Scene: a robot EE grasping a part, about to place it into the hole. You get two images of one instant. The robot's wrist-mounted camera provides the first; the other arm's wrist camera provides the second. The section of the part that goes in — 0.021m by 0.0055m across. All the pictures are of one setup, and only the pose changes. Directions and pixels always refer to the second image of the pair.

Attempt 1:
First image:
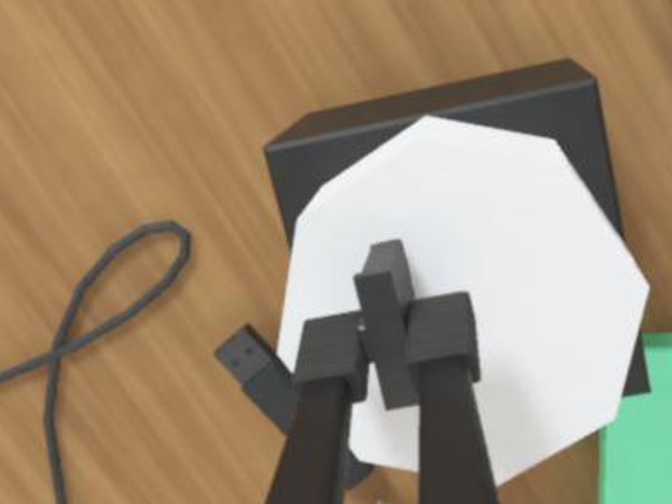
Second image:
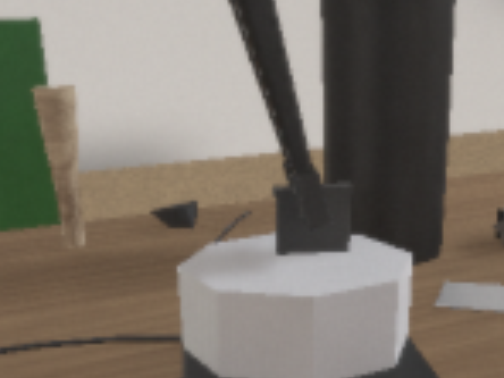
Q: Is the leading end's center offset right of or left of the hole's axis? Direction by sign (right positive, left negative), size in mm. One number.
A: 0.0
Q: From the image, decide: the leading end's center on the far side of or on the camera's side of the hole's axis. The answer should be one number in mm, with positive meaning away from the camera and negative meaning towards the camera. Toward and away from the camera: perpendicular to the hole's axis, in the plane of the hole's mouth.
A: 0.0
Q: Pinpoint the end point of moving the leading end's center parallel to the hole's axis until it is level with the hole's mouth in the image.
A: (312, 250)

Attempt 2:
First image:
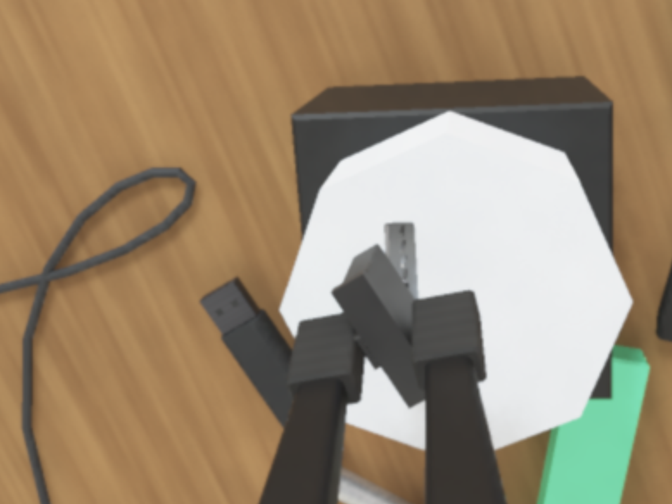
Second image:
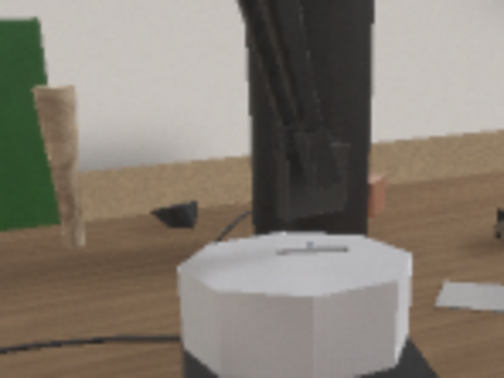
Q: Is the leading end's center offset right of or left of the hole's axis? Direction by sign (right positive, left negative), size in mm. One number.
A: -0.1
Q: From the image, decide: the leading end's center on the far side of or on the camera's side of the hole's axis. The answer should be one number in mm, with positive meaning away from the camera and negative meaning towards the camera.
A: -0.1
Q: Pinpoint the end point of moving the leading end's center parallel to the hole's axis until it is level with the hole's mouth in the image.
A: (312, 250)

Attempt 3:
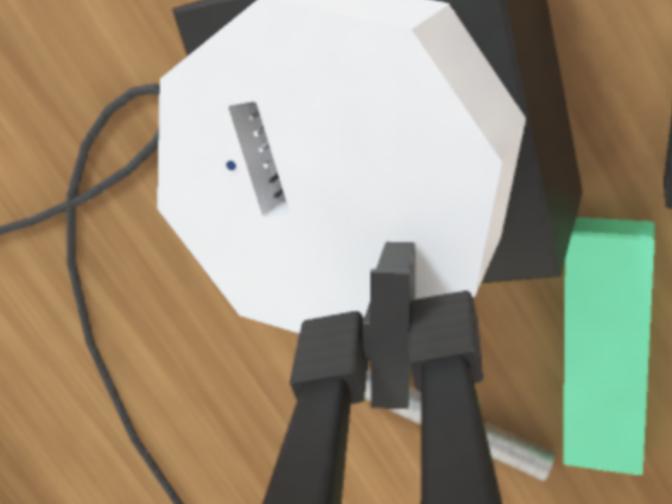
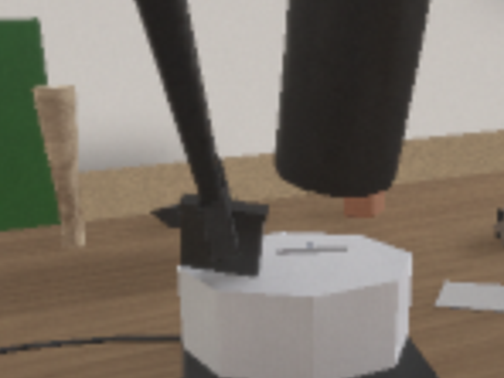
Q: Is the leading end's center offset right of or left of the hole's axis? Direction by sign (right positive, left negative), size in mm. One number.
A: -25.9
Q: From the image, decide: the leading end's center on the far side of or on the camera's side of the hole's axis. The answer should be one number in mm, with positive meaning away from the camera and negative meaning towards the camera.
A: -22.7
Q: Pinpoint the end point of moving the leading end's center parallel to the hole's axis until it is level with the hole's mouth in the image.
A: (220, 275)

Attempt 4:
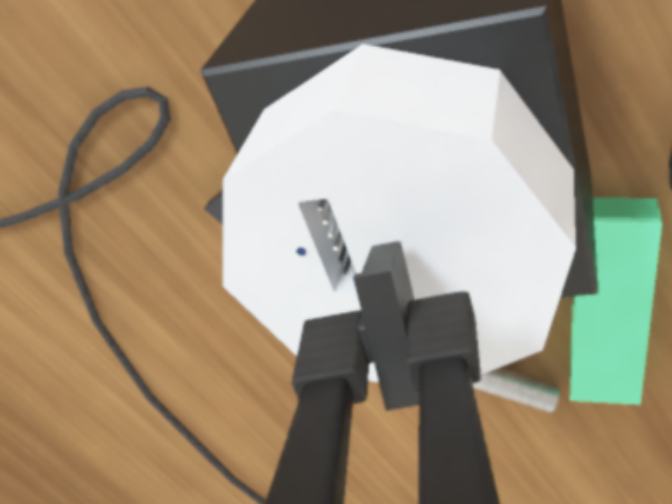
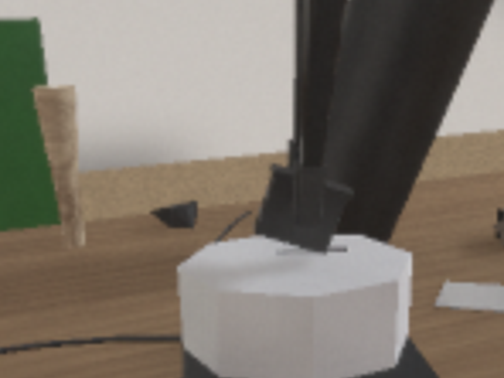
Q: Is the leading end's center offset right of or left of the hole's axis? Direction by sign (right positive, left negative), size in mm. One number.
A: -6.6
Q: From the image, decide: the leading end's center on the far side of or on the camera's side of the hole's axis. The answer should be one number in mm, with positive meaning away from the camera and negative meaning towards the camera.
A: -12.5
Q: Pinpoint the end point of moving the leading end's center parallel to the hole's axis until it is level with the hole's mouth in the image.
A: (289, 262)

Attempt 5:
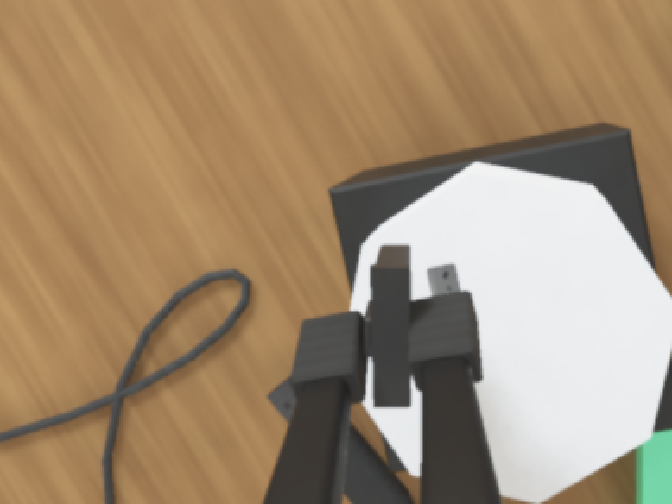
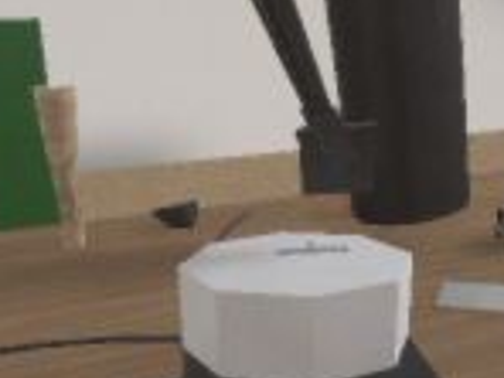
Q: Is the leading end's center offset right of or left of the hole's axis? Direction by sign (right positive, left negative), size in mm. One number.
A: 7.2
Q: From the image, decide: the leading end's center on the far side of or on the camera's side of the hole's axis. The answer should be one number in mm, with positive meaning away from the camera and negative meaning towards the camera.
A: 8.4
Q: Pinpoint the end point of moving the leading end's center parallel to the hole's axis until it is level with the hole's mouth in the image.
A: (337, 242)
